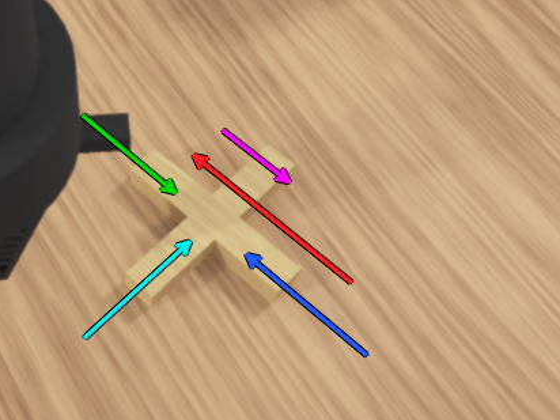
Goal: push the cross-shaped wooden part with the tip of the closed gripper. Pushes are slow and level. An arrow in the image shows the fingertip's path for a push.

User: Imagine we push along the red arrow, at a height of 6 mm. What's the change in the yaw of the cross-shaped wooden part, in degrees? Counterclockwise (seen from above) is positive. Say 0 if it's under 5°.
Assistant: 48
